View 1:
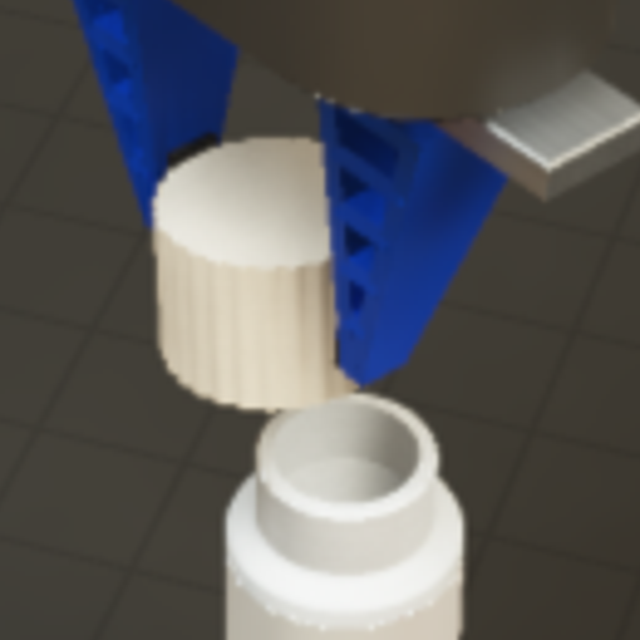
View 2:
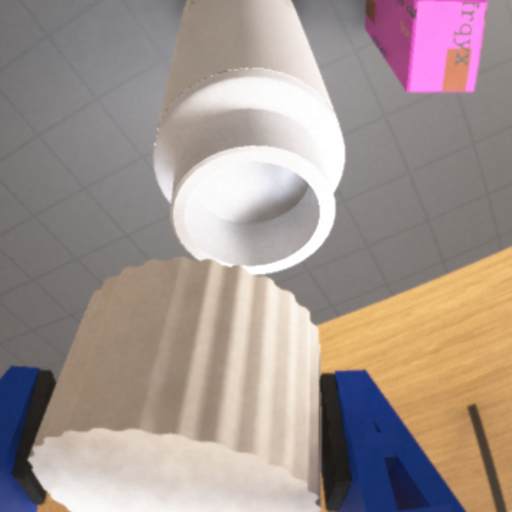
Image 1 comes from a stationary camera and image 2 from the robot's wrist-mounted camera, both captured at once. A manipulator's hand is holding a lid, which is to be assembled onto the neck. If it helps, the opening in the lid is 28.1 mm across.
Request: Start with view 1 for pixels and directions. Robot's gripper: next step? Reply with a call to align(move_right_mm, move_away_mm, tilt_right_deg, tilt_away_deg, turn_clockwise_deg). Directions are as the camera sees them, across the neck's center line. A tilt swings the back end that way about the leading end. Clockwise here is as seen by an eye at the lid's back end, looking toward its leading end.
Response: align(10.2, -1.5, 2, -7, 0)
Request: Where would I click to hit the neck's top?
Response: (346, 452)
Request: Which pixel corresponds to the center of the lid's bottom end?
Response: (277, 341)
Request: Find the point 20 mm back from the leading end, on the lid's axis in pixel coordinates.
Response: (273, 225)
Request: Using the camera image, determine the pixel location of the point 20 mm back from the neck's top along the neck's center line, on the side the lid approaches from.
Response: (348, 352)
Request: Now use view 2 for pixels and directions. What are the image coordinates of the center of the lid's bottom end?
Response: (200, 346)
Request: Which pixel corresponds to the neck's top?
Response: (252, 218)
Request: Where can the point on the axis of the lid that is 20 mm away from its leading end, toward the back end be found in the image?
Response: (176, 472)
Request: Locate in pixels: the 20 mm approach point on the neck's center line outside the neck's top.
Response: (258, 314)
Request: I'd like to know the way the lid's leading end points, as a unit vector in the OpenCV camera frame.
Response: [0.11, -0.57, 0.81]
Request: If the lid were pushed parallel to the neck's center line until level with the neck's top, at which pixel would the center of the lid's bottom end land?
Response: (204, 248)
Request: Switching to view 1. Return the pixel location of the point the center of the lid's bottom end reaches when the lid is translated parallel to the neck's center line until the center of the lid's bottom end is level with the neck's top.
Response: (276, 444)
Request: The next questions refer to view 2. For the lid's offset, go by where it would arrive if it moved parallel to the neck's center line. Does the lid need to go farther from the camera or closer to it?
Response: Closer to the camera, by 6.5 mm.
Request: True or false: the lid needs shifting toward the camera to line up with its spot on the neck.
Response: True
